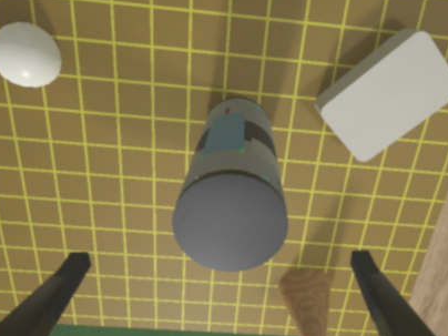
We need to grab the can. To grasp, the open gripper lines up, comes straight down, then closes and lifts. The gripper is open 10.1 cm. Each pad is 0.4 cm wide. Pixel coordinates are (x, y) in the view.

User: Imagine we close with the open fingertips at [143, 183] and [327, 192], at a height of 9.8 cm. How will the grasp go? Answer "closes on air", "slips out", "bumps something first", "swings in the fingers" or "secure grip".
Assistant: secure grip
